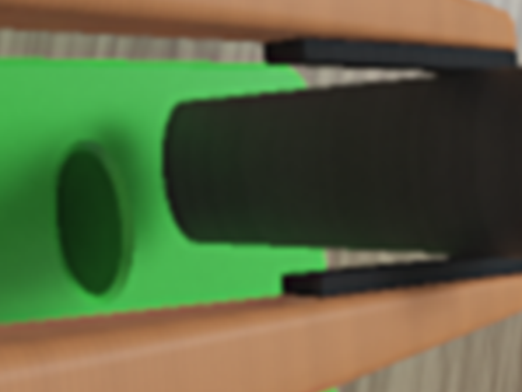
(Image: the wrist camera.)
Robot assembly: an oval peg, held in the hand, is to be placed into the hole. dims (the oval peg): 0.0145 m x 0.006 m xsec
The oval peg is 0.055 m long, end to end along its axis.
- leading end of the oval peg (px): [190, 172]
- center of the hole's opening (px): [93, 223]
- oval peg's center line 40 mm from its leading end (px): [438, 165]
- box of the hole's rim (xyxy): [58, 149, 126, 296]
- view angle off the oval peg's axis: 27°
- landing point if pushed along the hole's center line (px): [167, 173]
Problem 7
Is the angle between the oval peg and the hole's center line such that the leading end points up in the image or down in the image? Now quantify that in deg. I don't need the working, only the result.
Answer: 0°
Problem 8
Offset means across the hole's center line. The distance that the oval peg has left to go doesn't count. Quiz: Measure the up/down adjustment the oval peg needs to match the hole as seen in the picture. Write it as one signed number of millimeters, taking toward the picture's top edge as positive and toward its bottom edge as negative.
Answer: -5.0 mm
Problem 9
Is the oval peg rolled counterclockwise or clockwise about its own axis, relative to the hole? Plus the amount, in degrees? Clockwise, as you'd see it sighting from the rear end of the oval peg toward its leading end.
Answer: clockwise, 1°
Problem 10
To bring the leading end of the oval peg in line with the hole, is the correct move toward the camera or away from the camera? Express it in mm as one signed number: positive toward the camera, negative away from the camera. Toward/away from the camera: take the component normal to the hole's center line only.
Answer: 7.6
